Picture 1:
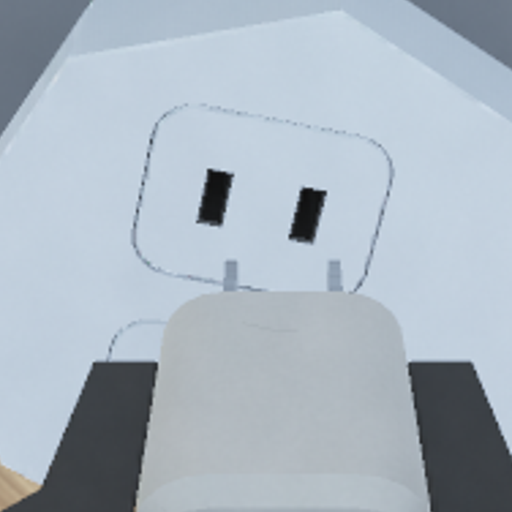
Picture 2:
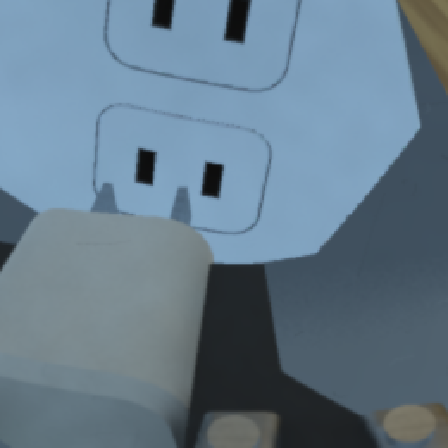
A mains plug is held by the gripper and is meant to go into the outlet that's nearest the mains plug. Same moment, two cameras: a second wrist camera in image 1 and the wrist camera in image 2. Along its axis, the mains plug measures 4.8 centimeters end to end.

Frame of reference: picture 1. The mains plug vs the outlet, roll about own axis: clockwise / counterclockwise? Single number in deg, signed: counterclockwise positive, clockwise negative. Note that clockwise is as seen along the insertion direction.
12
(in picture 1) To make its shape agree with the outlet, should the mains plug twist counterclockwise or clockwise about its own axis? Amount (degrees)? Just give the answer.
Clockwise, 12°
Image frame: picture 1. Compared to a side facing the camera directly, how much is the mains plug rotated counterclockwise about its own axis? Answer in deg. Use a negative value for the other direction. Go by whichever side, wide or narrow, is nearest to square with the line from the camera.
0
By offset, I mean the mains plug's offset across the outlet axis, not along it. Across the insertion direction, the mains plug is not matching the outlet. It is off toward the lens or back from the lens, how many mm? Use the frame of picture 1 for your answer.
Back from the lens, 3.1 mm.
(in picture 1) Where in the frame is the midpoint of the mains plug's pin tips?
(282, 280)
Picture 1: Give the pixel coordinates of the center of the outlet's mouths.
(261, 207)
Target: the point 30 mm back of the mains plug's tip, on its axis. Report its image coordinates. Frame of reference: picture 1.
(282, 446)
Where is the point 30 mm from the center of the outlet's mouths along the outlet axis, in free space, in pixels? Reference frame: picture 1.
(256, 341)
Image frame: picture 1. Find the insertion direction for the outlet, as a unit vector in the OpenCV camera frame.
[0.00, -0.34, 0.94]
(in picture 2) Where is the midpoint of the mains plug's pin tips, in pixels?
(147, 199)
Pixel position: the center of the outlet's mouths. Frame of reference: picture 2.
(178, 174)
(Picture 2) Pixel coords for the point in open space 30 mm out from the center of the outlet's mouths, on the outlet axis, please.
(149, 278)
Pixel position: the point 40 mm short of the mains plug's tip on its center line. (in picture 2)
(86, 379)
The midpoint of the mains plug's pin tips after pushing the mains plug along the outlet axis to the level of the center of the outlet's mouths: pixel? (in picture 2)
(161, 160)
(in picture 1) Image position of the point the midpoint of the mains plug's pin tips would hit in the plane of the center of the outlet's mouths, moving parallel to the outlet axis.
(282, 227)
